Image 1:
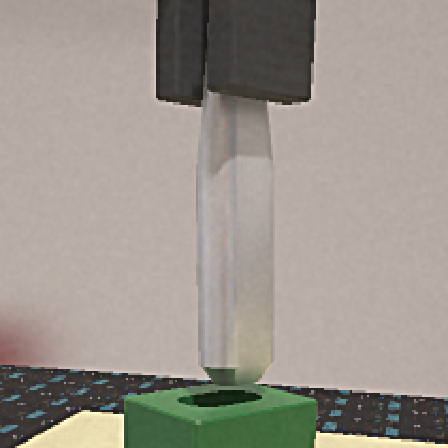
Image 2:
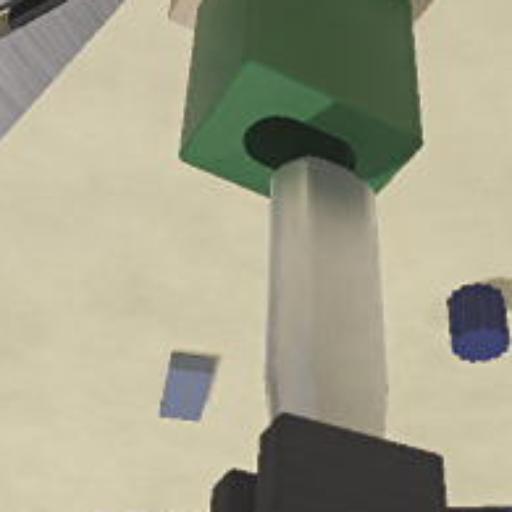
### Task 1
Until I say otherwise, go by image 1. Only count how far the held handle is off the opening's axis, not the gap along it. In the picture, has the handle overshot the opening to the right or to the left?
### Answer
It has overshot to the right.

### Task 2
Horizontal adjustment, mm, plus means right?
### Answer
-3.1 mm

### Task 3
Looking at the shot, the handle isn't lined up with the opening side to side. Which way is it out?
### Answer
Right

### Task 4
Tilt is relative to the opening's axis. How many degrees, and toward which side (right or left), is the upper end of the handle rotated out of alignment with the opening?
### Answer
2.3° to the left

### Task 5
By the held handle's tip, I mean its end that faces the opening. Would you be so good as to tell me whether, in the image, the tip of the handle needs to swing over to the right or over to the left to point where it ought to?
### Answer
It needs to swing 2.3° over to the left.

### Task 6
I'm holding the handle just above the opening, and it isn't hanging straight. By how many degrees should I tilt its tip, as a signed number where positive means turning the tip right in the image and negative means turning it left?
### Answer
-2.3°

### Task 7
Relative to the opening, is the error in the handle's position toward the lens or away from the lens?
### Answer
Away from the lens
